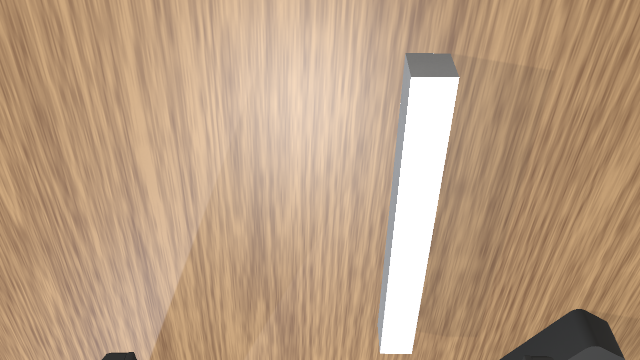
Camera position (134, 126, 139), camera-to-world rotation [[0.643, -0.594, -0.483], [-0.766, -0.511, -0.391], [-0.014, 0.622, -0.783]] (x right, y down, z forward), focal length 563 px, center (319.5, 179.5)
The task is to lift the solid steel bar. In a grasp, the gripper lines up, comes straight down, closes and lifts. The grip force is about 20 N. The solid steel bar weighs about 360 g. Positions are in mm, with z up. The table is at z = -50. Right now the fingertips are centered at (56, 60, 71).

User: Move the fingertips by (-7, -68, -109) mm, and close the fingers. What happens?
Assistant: It's held firmly, and lifts cleanly.

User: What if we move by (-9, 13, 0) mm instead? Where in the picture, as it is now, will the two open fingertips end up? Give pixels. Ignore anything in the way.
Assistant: (62, 352) and (448, 355)

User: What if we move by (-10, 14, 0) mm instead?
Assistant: (52, 353) and (437, 356)
